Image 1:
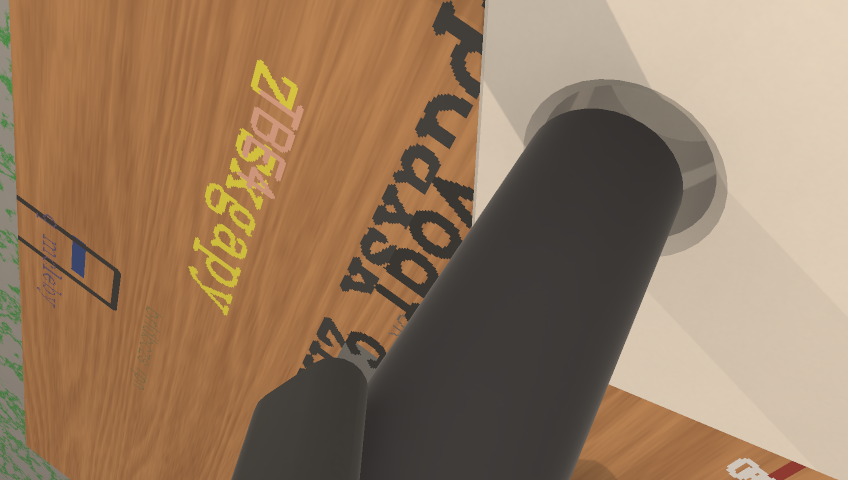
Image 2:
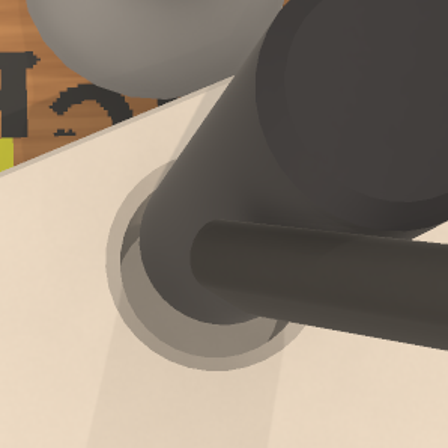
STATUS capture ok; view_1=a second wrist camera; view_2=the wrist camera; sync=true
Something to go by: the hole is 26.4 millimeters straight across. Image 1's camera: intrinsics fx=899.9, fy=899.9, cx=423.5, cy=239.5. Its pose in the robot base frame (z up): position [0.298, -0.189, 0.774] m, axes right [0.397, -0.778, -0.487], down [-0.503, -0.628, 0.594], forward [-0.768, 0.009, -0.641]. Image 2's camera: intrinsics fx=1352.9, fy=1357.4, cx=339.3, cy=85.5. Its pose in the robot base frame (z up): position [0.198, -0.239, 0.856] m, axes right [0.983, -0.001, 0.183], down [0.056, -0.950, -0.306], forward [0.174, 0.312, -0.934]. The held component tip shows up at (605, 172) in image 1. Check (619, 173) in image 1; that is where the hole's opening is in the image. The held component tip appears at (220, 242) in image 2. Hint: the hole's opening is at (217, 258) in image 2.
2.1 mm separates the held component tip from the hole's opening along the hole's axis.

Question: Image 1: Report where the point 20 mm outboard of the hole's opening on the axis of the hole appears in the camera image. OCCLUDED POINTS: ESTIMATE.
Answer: (566, 258)
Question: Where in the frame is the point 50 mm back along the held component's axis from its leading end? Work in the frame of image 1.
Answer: (468, 428)
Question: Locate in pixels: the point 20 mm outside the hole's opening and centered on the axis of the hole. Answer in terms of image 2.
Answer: (233, 228)
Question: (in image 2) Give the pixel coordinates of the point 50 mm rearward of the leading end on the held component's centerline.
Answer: (307, 166)
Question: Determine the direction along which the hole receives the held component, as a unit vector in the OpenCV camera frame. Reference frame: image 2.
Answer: [-0.18, 0.31, 0.93]
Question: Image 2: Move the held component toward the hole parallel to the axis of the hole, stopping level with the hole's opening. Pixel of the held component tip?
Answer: (219, 245)
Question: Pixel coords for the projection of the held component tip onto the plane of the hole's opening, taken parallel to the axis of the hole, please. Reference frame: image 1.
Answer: (610, 164)
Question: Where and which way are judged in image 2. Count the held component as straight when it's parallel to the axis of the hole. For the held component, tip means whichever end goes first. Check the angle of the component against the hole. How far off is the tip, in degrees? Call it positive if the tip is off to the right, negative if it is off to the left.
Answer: -4°
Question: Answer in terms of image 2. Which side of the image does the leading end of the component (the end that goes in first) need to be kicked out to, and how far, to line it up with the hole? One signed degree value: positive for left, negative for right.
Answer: -4°
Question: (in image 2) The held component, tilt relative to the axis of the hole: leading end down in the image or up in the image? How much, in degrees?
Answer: up, 2 degrees
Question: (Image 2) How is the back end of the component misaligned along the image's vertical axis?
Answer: Tilted down
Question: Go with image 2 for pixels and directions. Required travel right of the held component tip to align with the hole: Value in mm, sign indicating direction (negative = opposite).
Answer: -0.2
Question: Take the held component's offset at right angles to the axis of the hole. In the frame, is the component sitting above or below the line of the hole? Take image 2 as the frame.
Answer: Above
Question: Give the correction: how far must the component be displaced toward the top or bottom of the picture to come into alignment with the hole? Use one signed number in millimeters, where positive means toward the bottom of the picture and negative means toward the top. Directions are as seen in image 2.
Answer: +1.9 mm
